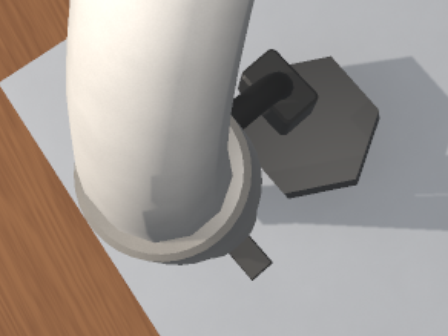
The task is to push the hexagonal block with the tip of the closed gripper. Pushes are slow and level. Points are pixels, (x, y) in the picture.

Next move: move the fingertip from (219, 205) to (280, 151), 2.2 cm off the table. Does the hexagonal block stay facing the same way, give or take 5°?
Yes.
